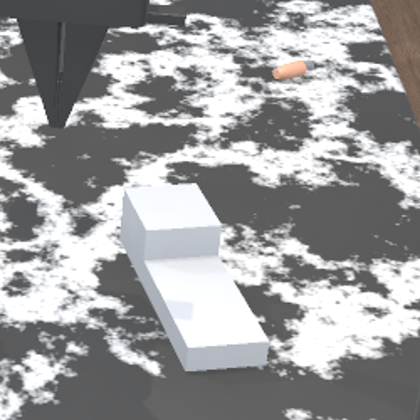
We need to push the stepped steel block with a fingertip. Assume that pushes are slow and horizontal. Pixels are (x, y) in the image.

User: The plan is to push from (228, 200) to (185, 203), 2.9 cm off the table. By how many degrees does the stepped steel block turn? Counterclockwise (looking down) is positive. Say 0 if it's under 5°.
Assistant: 10
